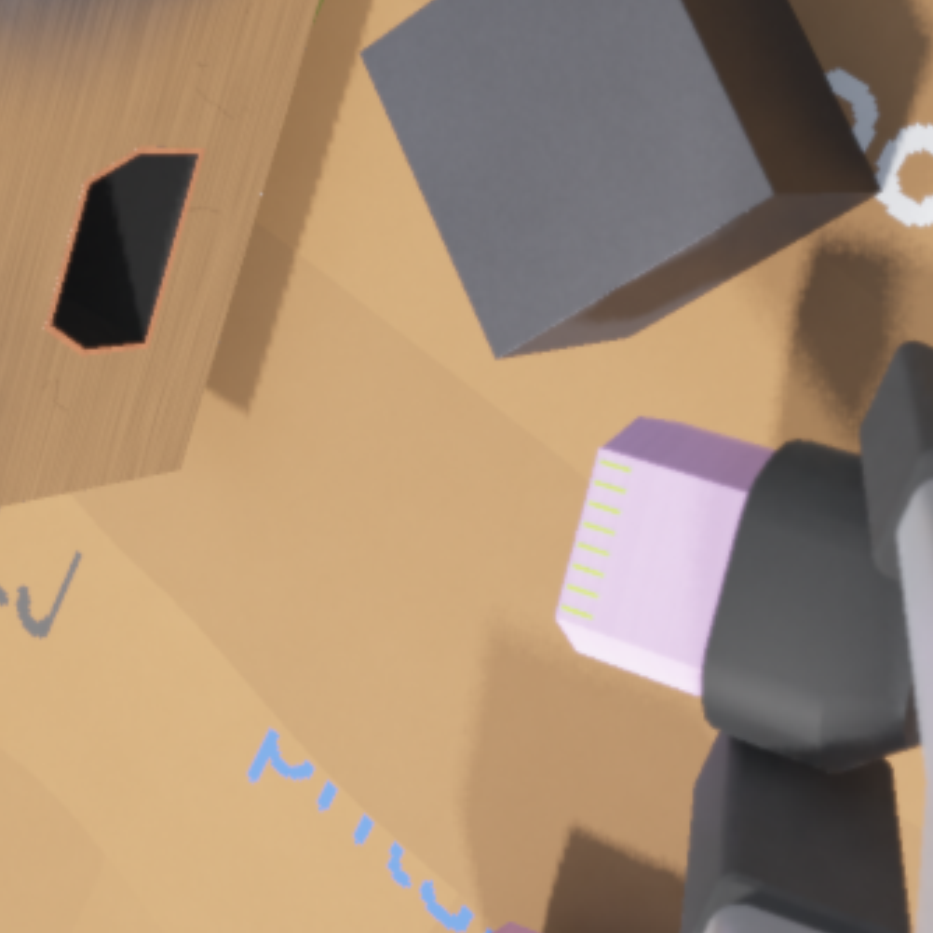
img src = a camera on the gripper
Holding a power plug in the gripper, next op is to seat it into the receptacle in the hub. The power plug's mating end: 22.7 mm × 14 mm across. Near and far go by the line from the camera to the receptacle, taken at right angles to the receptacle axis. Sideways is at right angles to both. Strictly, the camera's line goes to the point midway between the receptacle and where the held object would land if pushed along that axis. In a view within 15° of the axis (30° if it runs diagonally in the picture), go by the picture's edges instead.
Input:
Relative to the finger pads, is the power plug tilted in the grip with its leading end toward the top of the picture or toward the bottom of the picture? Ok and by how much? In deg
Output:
15 degrees down
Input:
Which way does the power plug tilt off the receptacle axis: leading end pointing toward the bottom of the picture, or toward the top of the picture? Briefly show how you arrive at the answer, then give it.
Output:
Leading end at [613, 532]
20 mm back along its center line: [800, 593]
If it were straight, that would be at [789, 632]
The difference has a component of 38.5 px toward the top of the picture
At about 11.25 px/mm, that's 38.5 / 11.25 = 3.4 mm
Its tail end leans asin(3.4 / 20) = 10° that way, so its leading end points toward the bottom of the picture
=> down
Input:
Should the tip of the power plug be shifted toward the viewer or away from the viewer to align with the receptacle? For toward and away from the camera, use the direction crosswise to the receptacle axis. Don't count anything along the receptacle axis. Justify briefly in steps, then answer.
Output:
Leading end at [613, 532], receptacle at [122, 252]
Gap along the axis ≈ 65.9 mm
Pushed straight in, it lands at [132, 259]
Its miss has a component of 12.6 px away from the viewer
Scale that way ≈ 6.32 px/mm
Offset = 12.6 / 6.32 = 2.0 mm
=> toward
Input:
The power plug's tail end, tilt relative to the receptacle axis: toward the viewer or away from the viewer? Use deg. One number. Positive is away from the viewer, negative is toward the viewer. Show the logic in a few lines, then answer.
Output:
If it were straight, the power plug would be seen about 66° from end-on
It's seen about 62° from end-on
Its tail end leans 66 - 62 = 4° toward the viewer, so its leading end points away from the viewer
=> -4
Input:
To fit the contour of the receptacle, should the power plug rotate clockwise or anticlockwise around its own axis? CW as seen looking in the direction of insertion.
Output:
anticlockwise
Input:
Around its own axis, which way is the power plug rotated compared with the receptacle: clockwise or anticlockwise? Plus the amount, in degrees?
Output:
11 degrees clockwise
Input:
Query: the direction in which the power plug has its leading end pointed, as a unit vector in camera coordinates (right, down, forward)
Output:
[-0.88, -0.21, 0.43]
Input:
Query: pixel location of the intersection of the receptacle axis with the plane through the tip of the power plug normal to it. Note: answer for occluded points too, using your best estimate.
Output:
[606, 526]
